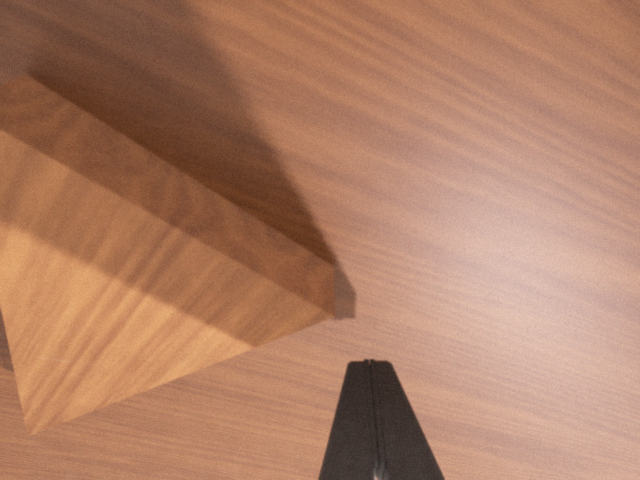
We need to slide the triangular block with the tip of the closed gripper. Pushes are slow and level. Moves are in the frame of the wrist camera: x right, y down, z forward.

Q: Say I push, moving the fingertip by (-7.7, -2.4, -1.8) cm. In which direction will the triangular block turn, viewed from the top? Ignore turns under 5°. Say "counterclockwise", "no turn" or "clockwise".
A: counterclockwise
